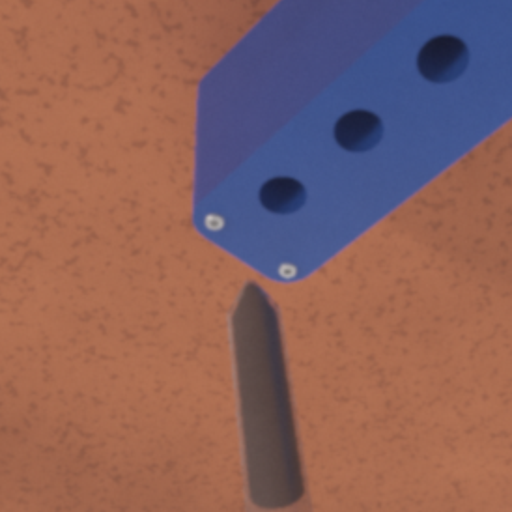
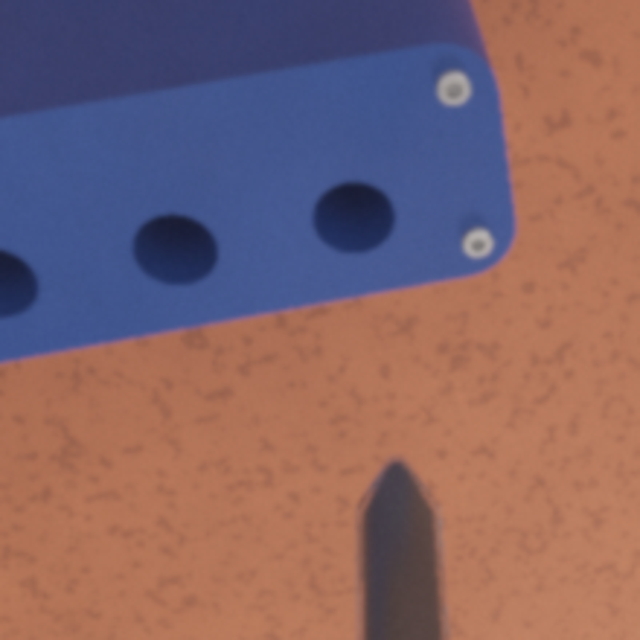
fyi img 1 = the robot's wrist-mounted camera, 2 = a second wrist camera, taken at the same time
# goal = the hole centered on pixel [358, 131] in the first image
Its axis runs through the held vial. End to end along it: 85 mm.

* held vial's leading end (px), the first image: [250, 284]
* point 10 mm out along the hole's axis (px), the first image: [363, 161]
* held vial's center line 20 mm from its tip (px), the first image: [260, 361]
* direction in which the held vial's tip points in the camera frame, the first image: [-0.20, -0.71, 0.67]
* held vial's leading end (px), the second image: [396, 462]
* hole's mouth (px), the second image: [175, 250]
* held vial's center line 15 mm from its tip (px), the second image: [400, 555]
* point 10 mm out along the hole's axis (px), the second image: [176, 298]
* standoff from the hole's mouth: 34.8 mm
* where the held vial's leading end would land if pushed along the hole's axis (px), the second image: [366, 286]
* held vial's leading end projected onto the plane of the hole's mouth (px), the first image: [247, 167]
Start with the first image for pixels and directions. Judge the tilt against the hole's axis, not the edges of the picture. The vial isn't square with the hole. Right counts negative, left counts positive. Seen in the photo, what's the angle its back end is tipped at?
-4°
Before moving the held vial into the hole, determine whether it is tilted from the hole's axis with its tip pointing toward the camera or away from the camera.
away
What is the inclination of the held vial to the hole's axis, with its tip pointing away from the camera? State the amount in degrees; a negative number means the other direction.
3
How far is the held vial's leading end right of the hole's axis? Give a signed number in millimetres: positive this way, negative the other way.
-23.5
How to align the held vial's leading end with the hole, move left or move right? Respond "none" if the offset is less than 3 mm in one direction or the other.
right
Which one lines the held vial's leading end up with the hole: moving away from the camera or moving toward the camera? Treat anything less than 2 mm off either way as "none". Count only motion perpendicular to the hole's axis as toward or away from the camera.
toward
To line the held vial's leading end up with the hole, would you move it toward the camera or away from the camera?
toward
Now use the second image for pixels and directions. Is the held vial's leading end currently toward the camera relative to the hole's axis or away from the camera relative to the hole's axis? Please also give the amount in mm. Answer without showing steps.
6.7 mm away
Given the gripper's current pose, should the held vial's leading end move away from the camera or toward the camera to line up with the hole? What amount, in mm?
6.7 mm toward
